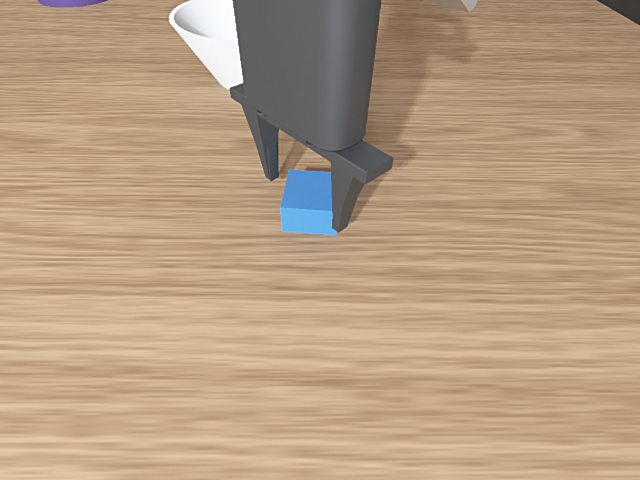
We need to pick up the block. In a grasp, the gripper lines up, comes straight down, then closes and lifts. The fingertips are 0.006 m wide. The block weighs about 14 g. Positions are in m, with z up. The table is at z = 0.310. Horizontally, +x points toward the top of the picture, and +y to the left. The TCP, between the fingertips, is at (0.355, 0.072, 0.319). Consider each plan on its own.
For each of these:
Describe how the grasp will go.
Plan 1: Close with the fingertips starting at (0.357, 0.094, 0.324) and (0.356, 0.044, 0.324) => It's held firmly, and lifts cleanly.
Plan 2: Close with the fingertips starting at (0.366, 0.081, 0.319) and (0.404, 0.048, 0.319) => A finger hits the block on the way in.
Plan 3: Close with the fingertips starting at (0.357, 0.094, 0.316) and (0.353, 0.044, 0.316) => It's held firmly, and lifts cleanly.
